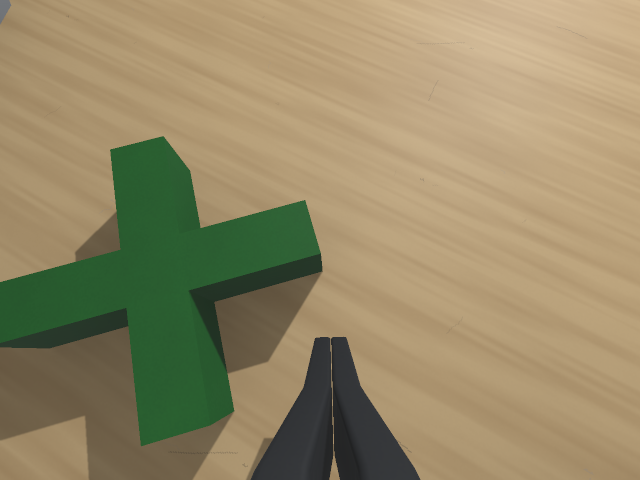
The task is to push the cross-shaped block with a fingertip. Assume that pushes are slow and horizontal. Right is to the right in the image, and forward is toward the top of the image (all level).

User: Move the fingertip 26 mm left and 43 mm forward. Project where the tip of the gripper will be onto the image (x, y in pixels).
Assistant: [253, 232]

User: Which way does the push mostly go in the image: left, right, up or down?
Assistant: up

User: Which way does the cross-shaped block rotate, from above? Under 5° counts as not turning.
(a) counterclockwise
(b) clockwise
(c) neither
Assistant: a

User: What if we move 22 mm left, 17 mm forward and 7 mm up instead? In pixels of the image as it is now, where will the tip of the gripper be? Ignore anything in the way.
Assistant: [258, 310]

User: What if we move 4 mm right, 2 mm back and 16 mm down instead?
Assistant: [343, 374]

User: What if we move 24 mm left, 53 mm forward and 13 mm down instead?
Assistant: [266, 219]

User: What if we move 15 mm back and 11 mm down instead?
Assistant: [332, 418]
